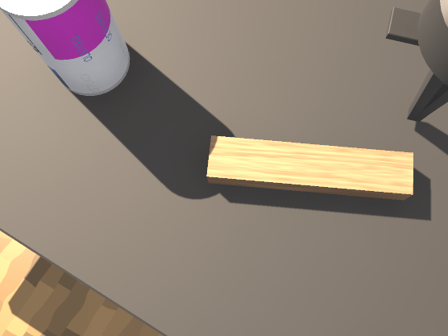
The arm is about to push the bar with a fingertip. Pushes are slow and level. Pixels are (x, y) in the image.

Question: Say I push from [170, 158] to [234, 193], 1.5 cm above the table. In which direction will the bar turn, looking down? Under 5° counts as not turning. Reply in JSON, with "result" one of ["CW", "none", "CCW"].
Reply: {"result": "CCW"}
